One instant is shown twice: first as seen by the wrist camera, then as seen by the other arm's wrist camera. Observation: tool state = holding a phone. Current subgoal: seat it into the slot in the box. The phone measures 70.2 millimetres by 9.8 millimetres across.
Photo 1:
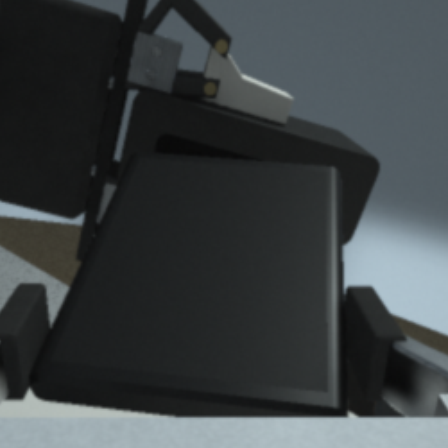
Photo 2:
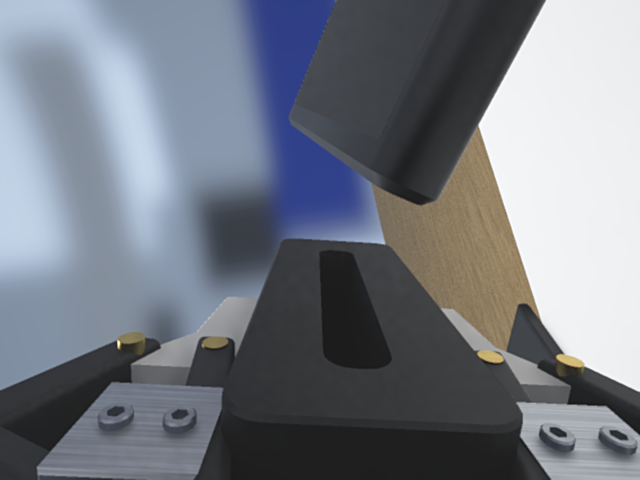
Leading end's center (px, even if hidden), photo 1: (233, 169)
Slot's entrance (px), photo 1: (245, 169)
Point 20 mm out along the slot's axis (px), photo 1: (249, 182)
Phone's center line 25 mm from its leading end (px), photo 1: (224, 213)
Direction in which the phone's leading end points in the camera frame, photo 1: [0.14, -0.69, 0.71]
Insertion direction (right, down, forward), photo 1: [-0.03, -0.42, 0.90]
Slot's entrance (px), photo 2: (343, 287)
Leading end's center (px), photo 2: (332, 150)
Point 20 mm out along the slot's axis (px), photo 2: (350, 201)
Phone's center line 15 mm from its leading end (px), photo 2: (366, 74)
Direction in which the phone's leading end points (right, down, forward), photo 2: [-0.41, 0.87, 0.26]
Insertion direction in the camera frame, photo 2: [-0.06, 0.98, 0.21]
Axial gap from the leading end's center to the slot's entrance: 30.5 mm
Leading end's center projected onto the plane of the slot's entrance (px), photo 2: (322, 298)
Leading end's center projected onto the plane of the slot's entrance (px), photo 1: (228, 151)
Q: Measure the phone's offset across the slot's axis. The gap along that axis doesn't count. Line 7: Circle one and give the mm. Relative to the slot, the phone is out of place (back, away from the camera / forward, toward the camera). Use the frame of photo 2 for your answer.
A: Forward, toward the camera, 8.6 mm
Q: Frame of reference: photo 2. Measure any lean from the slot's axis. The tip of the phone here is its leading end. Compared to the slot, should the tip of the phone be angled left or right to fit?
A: Right.
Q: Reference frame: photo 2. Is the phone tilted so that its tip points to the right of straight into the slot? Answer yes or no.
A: no
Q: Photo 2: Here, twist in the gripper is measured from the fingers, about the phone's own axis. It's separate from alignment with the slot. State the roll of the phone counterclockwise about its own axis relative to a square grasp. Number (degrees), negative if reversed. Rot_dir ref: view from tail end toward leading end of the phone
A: 1
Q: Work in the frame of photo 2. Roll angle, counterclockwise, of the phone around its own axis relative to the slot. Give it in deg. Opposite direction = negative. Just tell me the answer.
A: 15
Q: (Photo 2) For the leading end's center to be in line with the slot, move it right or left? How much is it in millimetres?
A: 4.3 mm right
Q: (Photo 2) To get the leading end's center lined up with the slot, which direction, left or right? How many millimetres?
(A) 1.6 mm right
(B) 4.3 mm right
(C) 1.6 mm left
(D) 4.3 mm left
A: B
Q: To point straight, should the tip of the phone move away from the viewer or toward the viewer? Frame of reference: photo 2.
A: toward
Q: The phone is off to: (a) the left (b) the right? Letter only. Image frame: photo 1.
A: a
